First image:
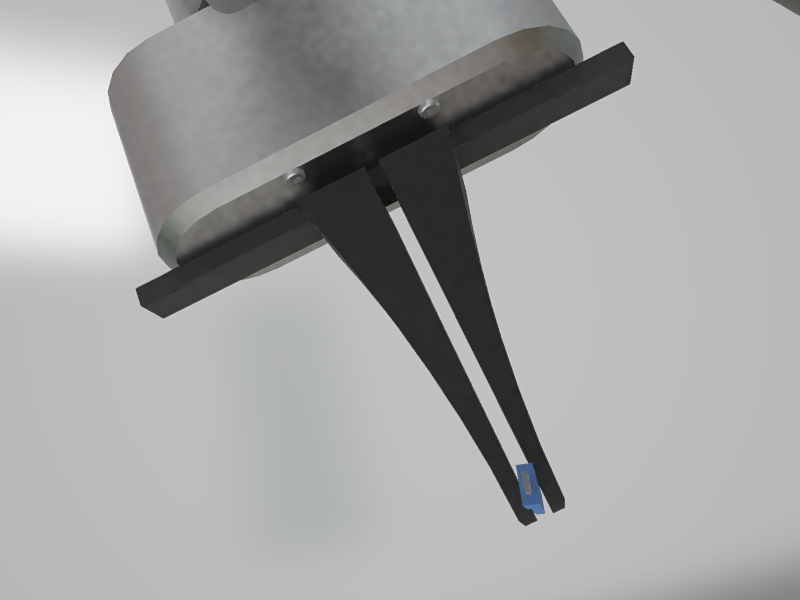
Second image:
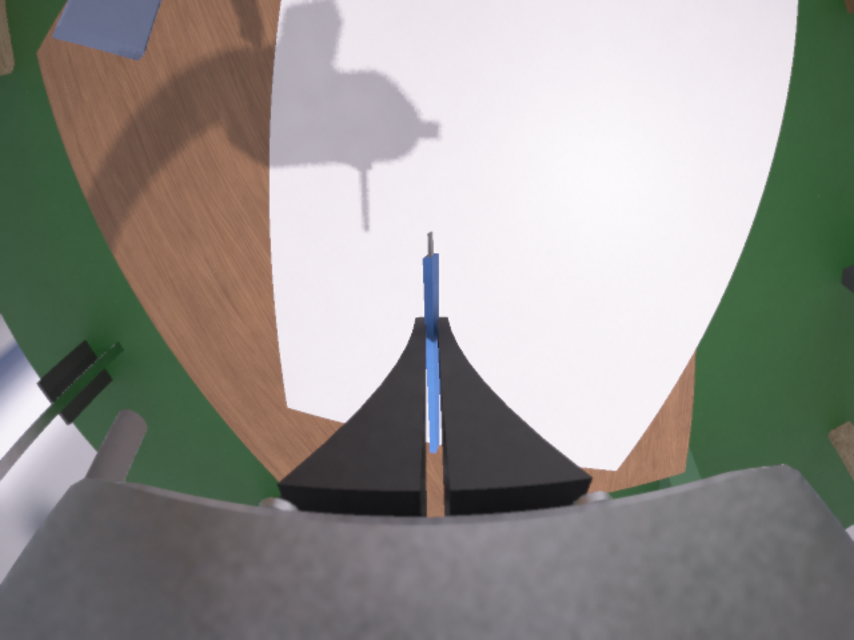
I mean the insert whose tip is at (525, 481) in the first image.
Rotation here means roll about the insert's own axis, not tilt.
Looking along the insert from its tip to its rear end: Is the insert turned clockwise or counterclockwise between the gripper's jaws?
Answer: clockwise
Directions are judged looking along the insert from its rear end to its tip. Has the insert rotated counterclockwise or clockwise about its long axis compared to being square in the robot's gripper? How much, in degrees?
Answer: counterclockwise, 17 degrees
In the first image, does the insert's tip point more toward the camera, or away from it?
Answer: toward
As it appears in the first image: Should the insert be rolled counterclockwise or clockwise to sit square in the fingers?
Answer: counterclockwise
